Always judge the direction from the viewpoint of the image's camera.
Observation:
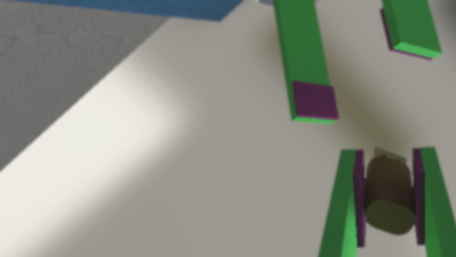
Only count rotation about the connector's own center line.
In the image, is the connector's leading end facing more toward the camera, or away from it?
Away

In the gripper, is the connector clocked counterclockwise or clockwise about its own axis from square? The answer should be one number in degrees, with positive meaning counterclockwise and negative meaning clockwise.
-24.6
